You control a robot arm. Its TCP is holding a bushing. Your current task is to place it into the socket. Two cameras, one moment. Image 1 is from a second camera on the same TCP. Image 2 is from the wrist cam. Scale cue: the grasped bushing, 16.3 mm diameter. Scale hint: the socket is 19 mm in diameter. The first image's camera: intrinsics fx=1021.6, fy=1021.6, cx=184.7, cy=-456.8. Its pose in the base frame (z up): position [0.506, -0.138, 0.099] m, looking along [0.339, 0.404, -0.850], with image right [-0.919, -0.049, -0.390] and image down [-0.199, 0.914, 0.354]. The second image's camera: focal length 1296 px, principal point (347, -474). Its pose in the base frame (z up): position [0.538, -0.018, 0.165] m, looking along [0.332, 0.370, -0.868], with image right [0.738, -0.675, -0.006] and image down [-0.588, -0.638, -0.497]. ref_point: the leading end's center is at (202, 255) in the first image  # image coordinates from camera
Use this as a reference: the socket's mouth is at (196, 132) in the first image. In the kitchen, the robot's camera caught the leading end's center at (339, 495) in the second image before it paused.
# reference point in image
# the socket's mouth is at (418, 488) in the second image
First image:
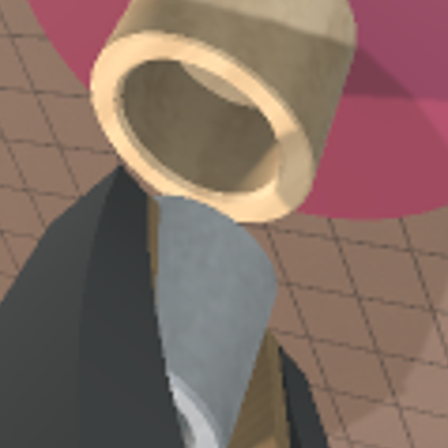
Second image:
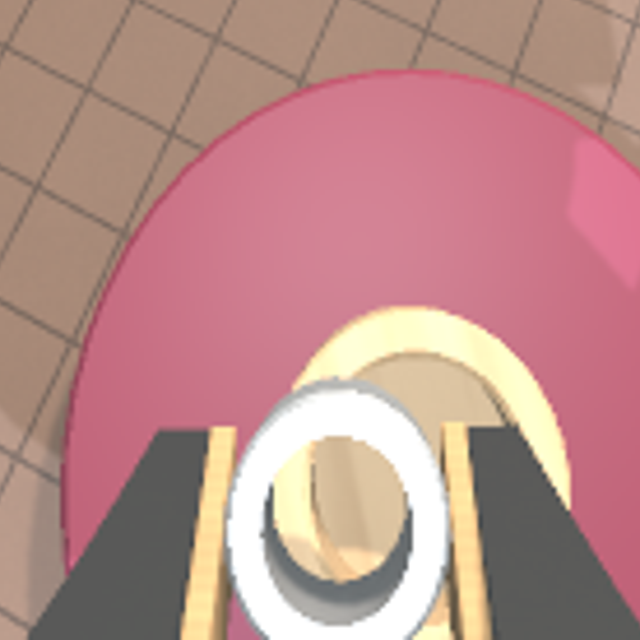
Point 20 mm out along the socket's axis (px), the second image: (430, 527)

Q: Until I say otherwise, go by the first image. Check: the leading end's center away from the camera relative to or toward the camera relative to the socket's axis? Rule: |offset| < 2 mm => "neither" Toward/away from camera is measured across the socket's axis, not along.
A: Away
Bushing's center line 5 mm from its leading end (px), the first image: (183, 303)
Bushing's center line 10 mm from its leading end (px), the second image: (338, 516)
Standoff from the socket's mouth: 8.9 mm

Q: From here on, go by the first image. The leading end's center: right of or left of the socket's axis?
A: Right

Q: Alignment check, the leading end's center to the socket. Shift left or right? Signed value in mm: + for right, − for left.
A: -5.5
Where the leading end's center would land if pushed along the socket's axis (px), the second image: (340, 480)
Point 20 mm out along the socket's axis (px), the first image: (114, 313)
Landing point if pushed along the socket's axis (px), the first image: (232, 179)
